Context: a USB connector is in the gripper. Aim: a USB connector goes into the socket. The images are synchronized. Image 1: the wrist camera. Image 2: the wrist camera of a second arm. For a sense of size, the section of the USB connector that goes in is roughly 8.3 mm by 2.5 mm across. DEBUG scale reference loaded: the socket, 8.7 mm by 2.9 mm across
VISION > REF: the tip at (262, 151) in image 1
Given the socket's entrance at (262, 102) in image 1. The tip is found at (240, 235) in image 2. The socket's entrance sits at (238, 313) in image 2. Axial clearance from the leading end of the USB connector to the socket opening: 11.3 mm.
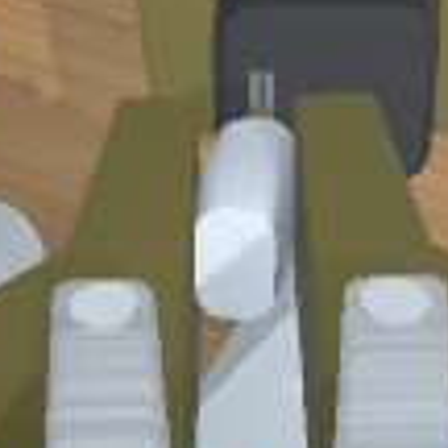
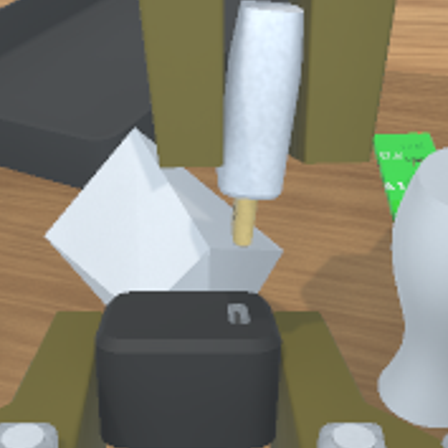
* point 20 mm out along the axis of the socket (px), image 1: (261, 194)
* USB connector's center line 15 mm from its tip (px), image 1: (249, 206)
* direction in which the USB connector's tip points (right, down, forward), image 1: [0.13, -0.37, 0.92]
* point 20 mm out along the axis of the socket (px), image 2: (243, 168)
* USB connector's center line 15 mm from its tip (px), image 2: (256, 120)
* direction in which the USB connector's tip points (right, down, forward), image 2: [-0.08, 0.82, 0.57]
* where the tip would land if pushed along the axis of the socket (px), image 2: (238, 313)
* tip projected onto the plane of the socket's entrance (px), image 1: (262, 102)
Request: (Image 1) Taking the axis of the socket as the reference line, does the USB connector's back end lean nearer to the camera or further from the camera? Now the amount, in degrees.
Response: 9 degrees nearer
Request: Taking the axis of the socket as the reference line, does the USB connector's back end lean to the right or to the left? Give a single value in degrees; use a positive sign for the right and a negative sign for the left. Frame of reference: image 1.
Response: -5
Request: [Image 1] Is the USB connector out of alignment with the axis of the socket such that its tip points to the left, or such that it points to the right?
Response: right
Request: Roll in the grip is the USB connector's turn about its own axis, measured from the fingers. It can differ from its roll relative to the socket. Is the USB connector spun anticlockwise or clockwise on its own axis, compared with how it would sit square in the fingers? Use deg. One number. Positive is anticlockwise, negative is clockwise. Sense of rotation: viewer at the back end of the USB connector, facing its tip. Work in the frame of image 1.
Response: -1
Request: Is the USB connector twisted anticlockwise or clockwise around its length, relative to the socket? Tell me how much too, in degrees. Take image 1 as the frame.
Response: 0 degrees
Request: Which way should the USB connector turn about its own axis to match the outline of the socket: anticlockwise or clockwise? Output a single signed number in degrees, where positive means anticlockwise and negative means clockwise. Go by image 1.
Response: 0
